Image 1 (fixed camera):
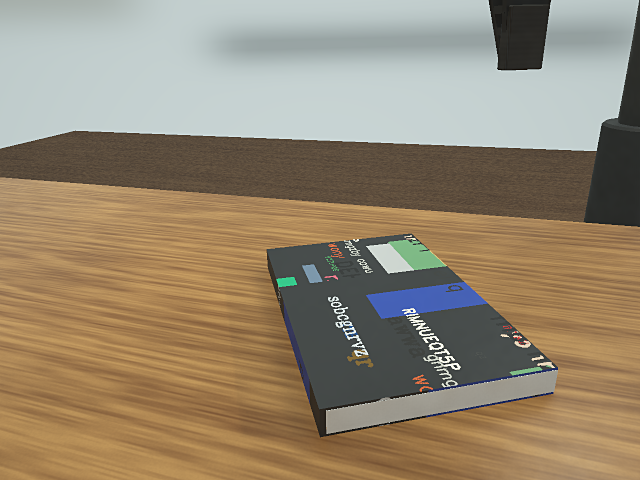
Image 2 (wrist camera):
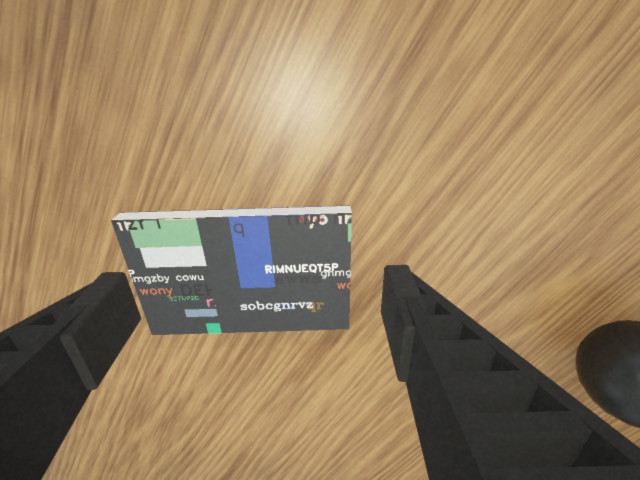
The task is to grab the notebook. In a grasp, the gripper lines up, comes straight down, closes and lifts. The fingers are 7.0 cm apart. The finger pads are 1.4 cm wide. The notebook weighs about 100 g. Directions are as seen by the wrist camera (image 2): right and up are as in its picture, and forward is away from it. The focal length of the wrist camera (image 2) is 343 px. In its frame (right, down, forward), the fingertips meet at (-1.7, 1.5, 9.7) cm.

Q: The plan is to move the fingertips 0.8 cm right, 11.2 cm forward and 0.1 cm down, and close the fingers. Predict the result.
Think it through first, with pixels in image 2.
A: Open fingertips: (246, 267) and (361, 264)
Their height above the table: 0.7 cm
Way in: a finger hits the notebook at (241, 259).
Answer: A finger hits the notebook on the way in.
